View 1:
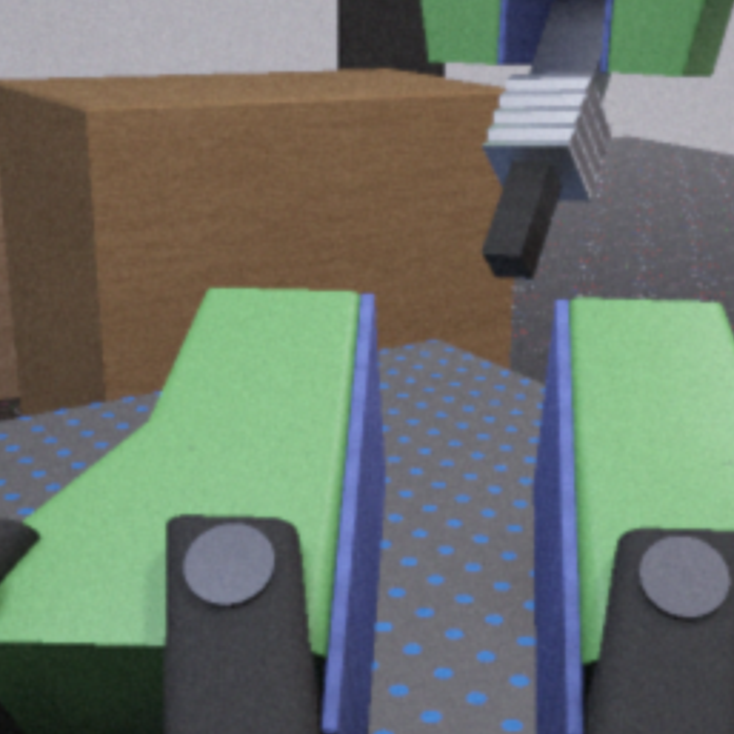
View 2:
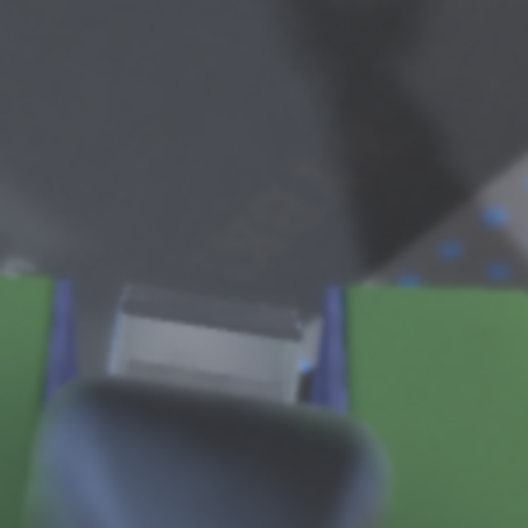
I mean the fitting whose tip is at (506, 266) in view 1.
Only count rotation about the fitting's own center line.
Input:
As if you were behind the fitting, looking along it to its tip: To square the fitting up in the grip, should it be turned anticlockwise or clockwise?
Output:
anticlockwise
